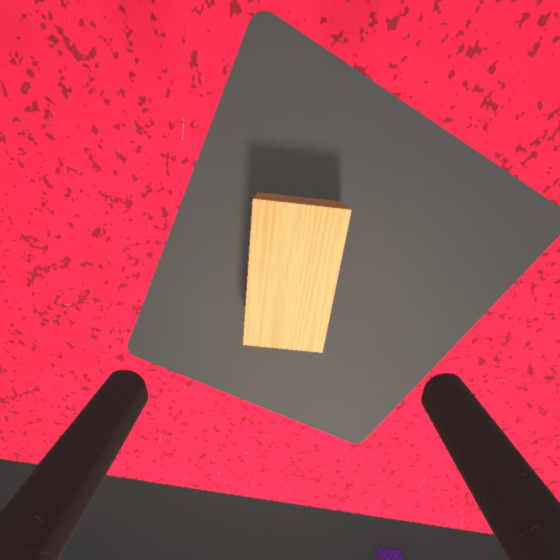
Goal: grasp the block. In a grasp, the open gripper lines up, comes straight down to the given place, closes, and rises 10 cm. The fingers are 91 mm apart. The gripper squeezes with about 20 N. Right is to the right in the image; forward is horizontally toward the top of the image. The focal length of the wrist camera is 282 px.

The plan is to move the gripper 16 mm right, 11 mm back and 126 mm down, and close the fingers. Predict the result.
It's held firmly, and lifts cleanly.

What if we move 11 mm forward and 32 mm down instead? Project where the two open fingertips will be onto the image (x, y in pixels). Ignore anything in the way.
(177, 310) and (391, 312)

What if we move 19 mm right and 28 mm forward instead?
(196, 316) and (506, 318)
